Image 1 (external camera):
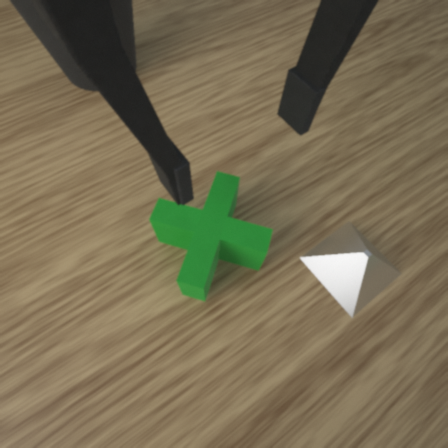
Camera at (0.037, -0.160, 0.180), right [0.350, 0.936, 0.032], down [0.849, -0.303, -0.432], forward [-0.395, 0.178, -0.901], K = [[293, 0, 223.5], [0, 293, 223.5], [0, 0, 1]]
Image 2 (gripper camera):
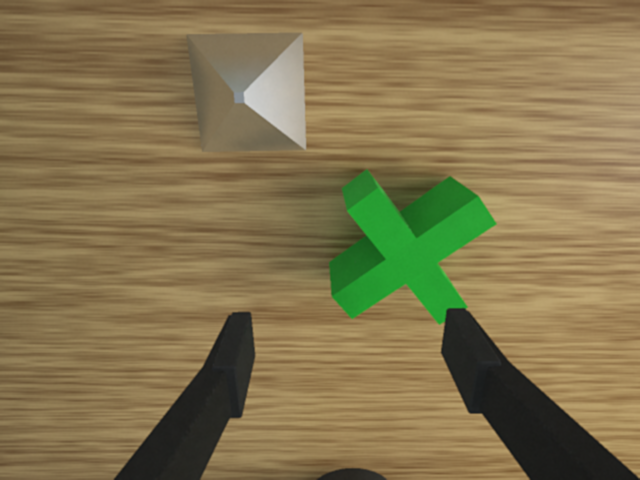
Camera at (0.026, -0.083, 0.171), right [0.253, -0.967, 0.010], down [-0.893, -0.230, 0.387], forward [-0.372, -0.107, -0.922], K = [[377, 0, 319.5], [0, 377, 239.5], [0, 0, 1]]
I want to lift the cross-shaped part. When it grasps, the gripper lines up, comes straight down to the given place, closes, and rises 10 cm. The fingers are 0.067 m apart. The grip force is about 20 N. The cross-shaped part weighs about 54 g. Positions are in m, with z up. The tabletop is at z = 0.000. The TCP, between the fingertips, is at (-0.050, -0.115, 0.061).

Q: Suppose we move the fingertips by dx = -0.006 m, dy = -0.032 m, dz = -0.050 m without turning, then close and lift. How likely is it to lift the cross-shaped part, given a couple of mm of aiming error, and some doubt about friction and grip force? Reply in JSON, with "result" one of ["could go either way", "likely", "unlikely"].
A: {"result": "could go either way"}

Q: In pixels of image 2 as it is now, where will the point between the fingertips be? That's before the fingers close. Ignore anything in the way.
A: (399, 292)

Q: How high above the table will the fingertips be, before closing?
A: 0.010 m

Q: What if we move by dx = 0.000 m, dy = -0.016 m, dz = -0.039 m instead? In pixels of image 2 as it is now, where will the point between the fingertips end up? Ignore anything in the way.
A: (376, 287)

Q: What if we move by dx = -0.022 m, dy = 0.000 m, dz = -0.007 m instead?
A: (331, 365)

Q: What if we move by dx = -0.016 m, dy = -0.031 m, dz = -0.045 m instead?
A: (392, 314)

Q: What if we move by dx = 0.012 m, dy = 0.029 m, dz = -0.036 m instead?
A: (284, 243)

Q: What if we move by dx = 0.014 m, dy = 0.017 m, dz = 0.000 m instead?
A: (312, 288)

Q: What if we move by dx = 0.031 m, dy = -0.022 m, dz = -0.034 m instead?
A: (414, 233)

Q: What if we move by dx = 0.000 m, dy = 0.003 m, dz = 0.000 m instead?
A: (340, 330)
